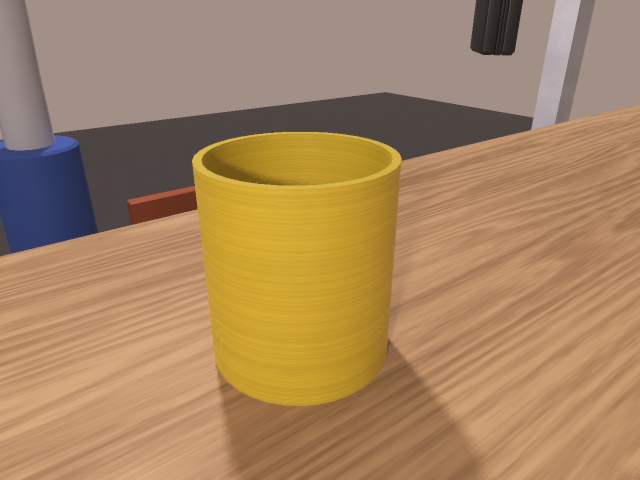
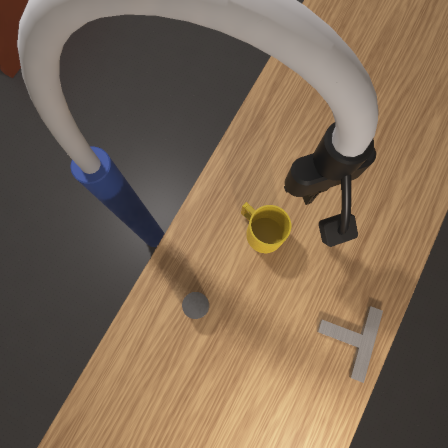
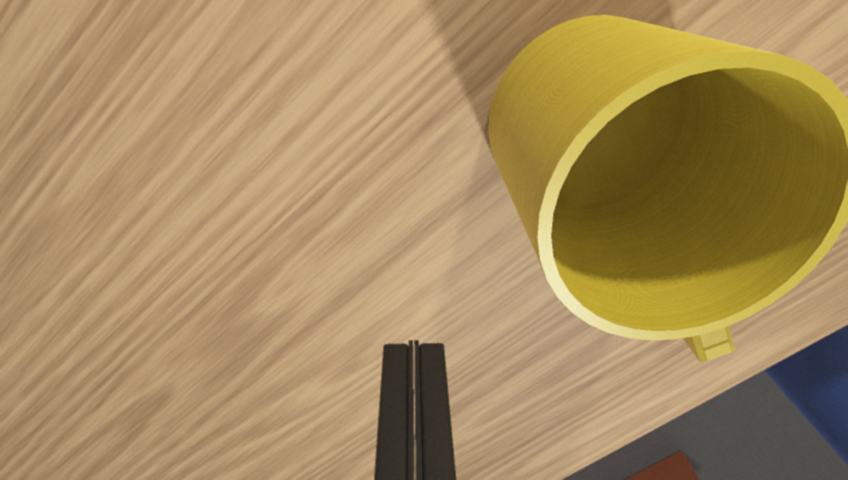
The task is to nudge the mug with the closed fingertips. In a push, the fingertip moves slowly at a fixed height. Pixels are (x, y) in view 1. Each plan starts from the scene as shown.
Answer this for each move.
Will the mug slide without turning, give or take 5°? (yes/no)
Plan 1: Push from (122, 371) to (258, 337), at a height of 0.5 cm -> yes
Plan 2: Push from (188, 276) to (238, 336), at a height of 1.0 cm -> no
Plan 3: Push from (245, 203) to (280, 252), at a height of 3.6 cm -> yes
